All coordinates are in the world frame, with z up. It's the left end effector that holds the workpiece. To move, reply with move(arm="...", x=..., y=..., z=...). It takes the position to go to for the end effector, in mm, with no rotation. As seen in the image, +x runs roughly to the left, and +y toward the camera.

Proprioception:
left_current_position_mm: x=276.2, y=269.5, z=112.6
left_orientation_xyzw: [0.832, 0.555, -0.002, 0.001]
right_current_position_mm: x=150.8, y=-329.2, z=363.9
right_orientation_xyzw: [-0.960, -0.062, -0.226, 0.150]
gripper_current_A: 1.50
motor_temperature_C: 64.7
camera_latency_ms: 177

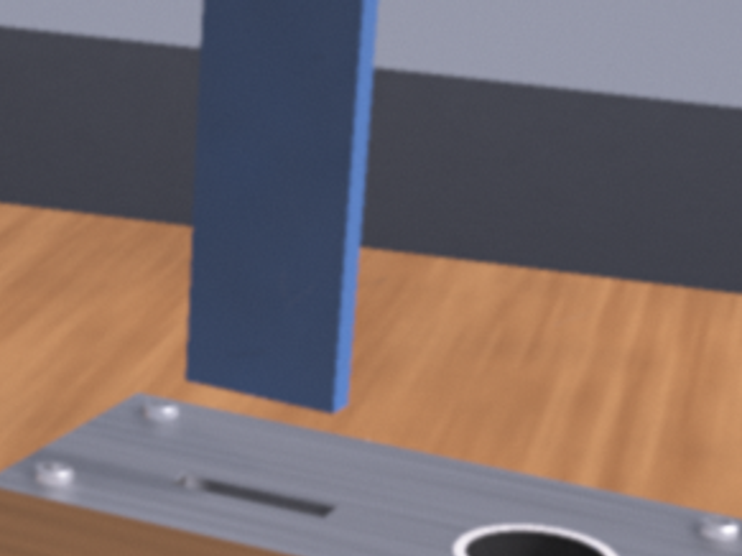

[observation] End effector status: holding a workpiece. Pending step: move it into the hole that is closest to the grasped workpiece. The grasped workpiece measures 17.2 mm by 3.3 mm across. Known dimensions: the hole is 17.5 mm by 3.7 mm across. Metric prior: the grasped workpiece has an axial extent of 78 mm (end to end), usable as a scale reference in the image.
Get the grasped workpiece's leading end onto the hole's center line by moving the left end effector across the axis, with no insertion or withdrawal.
move(arm="left", x=276.9, y=268.9, z=112.6)

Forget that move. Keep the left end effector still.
move(arm="left", x=276.2, y=269.5, z=112.6)
